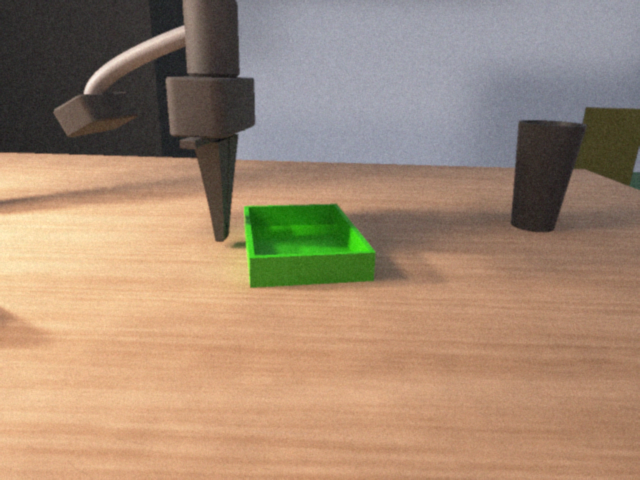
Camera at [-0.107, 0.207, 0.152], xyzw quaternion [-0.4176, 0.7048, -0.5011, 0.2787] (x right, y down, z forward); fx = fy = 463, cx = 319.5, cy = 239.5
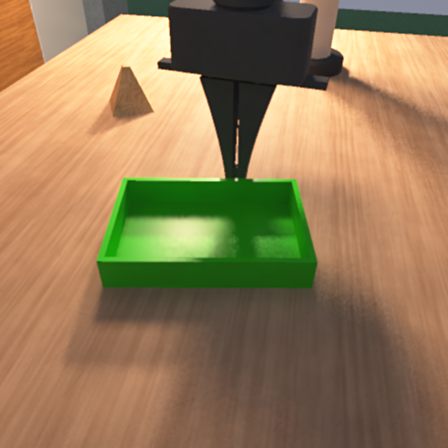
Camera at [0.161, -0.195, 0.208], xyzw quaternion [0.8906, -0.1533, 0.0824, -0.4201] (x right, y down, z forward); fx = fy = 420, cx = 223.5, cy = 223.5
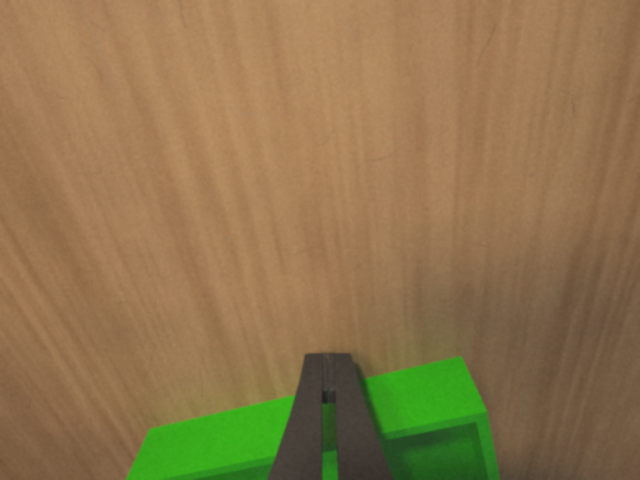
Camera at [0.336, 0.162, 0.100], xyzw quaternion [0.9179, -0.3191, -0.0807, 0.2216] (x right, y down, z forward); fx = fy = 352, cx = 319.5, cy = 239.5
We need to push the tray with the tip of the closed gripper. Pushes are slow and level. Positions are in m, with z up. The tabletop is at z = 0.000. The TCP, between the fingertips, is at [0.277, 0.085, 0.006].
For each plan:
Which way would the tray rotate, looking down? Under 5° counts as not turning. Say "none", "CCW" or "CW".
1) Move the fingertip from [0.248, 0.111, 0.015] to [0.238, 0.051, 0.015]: none
